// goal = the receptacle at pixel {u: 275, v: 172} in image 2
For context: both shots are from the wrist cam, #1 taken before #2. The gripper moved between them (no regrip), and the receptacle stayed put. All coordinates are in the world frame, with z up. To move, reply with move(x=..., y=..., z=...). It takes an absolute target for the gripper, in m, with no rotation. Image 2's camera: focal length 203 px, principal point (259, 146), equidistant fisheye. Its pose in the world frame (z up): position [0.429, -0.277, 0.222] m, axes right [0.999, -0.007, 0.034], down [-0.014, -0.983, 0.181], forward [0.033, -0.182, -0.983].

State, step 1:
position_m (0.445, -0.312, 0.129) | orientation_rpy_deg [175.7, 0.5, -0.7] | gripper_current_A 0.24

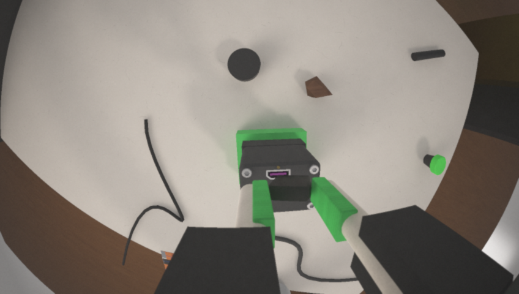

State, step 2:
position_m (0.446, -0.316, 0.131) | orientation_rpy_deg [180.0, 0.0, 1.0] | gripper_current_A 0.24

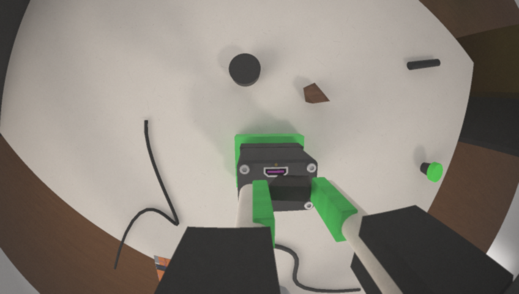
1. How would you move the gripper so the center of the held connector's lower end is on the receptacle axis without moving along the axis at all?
move(x=0.435, y=-0.314, z=0.131)
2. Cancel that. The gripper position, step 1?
(0.445, -0.312, 0.129)
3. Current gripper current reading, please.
0.24 A
